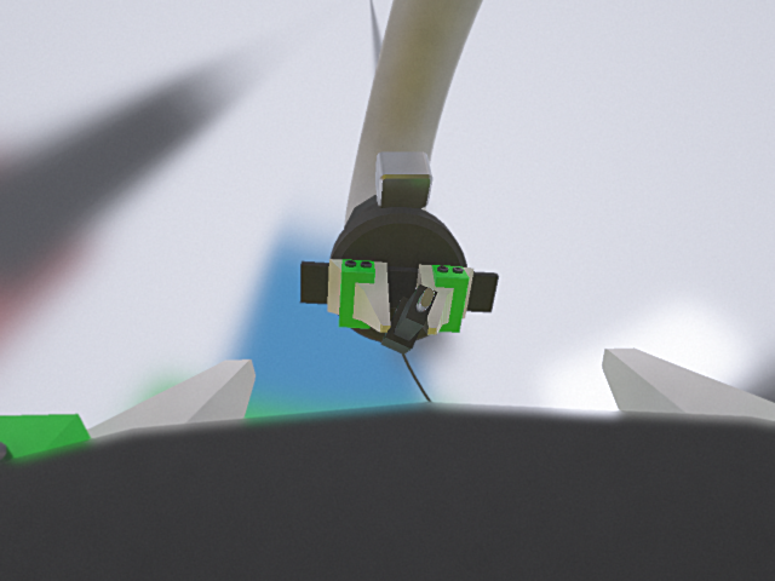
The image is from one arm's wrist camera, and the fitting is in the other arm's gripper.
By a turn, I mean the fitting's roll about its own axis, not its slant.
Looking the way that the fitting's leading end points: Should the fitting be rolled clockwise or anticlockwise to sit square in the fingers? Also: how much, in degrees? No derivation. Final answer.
22° clockwise
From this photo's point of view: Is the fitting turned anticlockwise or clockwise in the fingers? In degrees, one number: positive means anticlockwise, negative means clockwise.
-22
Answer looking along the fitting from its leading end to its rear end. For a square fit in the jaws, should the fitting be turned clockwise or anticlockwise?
anticlockwise
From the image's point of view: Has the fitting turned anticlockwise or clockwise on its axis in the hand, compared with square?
clockwise
